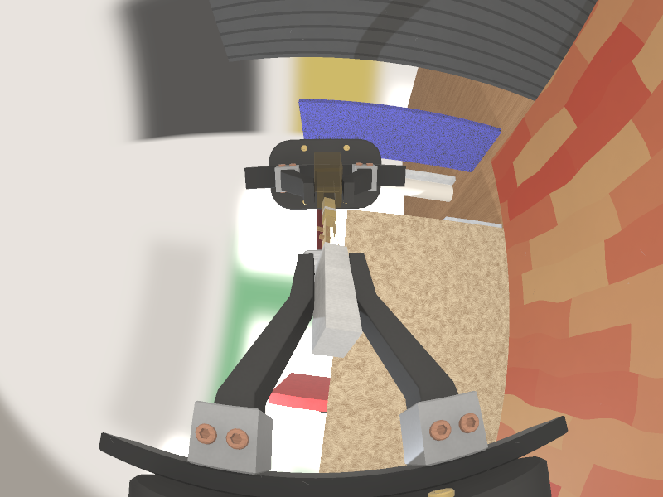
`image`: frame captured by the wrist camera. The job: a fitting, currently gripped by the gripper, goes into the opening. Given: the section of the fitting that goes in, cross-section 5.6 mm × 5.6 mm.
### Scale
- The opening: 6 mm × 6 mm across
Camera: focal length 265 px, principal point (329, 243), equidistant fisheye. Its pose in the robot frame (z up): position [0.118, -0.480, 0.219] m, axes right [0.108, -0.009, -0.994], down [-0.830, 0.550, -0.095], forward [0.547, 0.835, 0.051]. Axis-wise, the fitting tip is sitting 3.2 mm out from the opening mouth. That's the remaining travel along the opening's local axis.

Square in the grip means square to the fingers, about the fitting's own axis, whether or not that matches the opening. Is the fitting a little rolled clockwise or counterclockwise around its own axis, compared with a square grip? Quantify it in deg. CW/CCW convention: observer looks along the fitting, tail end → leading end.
Unclear from this view: probably between 24° clockwise and 4° counterclockwise. A closer look or another angle would help.

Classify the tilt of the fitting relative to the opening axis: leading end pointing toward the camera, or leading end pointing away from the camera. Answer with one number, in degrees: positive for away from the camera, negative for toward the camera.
8

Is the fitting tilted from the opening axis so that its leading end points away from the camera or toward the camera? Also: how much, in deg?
Away, 8°

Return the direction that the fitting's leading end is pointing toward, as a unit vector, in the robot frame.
[0.94, 0.32, 0.13]

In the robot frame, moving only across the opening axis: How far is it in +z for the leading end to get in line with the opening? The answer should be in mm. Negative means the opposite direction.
-0.8

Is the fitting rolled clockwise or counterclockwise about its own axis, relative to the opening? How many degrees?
Hard to tell from this view: probably between 23° clockwise and 4° counterclockwise. I'd look again from closer, or from another side.

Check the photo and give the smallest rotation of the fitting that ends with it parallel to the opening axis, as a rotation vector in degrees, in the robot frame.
[1, 0, -8]

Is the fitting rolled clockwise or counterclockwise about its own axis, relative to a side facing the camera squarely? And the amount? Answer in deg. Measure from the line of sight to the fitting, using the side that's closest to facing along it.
Hard to tell from this view: somewhere between 38° clockwise and 10° clockwise. I'd look again from closer, or from another side.
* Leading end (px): (328, 202)
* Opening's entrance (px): (329, 197)
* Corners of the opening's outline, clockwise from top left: (323, 193), (335, 193), (334, 202), (323, 202)
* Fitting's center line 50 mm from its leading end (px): (331, 269)
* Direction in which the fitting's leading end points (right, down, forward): [-0.03, -0.61, 0.79]
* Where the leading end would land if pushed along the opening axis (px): (327, 199)
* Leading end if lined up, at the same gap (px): (329, 201)
